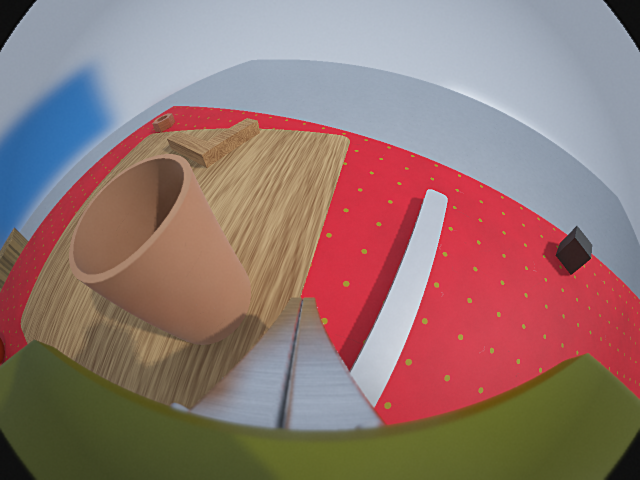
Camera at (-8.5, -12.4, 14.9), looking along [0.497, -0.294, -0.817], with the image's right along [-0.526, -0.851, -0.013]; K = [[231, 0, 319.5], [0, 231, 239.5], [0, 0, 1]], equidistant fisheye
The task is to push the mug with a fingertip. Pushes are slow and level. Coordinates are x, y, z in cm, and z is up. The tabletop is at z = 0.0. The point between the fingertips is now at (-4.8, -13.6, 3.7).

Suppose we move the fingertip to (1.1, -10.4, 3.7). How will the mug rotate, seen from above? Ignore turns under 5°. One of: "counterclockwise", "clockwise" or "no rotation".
counterclockwise

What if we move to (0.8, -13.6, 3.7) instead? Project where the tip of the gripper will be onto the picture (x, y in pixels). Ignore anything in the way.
(259, 232)

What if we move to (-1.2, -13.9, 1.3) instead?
(283, 272)
